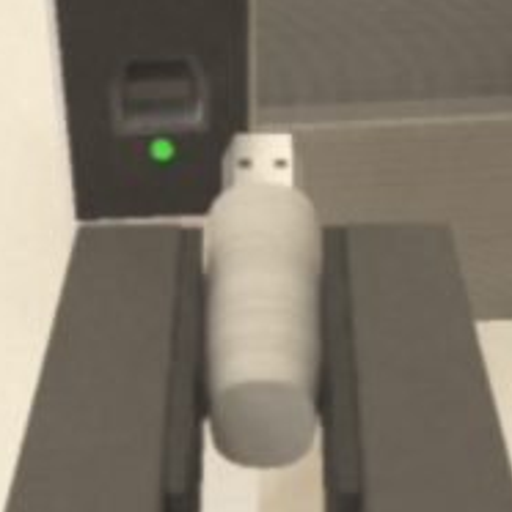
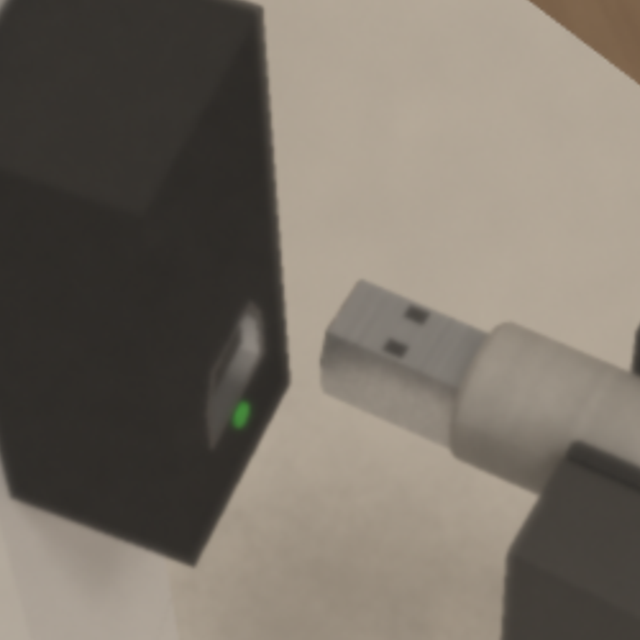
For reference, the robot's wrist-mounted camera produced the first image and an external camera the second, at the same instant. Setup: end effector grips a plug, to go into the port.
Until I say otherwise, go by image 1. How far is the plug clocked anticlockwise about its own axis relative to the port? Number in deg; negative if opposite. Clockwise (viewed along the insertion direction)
0.0
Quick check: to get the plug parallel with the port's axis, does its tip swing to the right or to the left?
left
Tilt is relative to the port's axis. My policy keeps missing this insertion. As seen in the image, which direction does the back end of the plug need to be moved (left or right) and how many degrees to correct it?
Right, 5.0 degrees
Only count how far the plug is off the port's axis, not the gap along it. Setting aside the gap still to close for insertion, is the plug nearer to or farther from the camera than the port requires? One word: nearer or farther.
farther
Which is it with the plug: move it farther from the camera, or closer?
Move it closer to the camera, 6.9 mm.
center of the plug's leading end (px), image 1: [262, 163]
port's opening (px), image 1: [159, 93]
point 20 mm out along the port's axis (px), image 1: [166, 203]
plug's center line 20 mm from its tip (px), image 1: [262, 281]
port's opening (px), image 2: [234, 368]
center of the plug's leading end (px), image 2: [343, 329]
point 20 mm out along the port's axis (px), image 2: [477, 454]
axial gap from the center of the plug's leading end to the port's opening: 4.5 mm
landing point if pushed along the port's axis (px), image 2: [291, 311]
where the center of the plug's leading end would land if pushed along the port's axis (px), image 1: [259, 140]
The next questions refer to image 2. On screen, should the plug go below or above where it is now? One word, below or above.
below
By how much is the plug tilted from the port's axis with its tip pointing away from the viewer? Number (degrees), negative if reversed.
2.5
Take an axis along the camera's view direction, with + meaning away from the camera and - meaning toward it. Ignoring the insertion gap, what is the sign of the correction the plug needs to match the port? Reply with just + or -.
-
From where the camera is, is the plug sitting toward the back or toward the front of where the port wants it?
back
